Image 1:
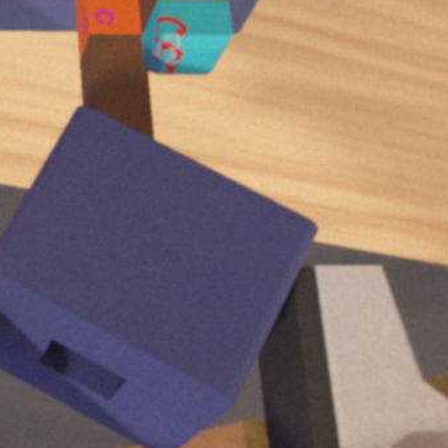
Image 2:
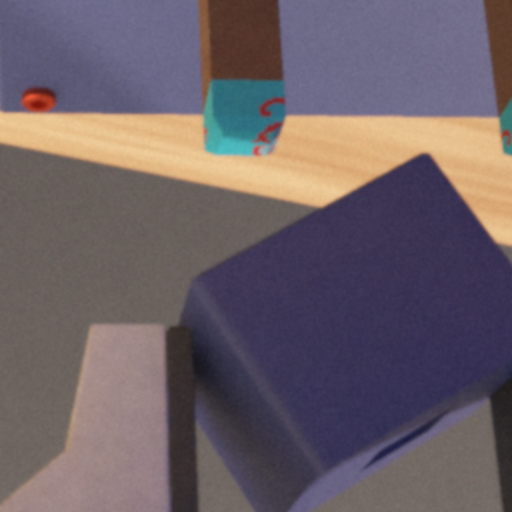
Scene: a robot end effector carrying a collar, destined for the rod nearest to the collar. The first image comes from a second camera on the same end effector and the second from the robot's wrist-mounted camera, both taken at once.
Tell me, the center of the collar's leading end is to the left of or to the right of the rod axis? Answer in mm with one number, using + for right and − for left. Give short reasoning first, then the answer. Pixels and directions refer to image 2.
Leading end at (286, 267), rod at (244, 144)
Gap along the axis ≈ 13.4 mm
Pushed straight on, it lands at (277, 124)
Its miss has a component of 33.9 px right
Scale that way ≈ 11.54 px/mm
Offset = 33.9 / 11.54 = 2.9 mm
Answer: 2.9
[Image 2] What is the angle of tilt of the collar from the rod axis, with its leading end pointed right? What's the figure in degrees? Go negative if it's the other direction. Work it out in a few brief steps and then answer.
Leading end at (286, 267)
10 mm back along its center line: (354, 366)
If it were straight, that would be at (293, 382)
The difference has a component of 62.5 px right
At about 12.63 px/mm, that's 62.5 / 12.63 = 4.9 mm
Its rear end leans asin(4.9 / 10) = 29° that way, so its leading end points left
Answer: -29
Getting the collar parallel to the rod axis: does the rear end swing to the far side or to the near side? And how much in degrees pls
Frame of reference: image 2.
Near side, 6°
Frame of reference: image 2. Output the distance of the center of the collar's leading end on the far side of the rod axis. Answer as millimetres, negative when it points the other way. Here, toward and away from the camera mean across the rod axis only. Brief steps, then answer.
Image 2: leading end at (286, 267), rod at (244, 144)
Image 1: leading end at (166, 212), rod at (188, 62)
Let g be the gap along the axis, d the offset away from image 2's camera, and s the offset to the right in image 2
s ≈ 2.9 mm
In image 2 it looks 10.4 mm out along the axis: 0.88 g + 0.47 d - 0.01 s = 10.4
In image 1 it looks 13.0 mm out along the axis: 0.88 g - 0.48 d - 0.06 s = 13.0
Solving: g = 13.4 mm, d = -2.9 mm
Answer: -2.9
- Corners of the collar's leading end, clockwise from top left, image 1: (80, 99), (324, 223), (239, 309), (39, 204)
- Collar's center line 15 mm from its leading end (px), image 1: (92, 350)
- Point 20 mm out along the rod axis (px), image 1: (210, 268)
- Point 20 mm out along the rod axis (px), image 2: (256, 356)
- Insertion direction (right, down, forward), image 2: [-0.01, -0.94, 0.34]
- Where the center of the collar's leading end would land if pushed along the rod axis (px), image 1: (153, 81)
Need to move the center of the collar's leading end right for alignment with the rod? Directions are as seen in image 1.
Yes
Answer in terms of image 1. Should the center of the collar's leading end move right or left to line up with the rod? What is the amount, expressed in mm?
Right, 3.3 mm
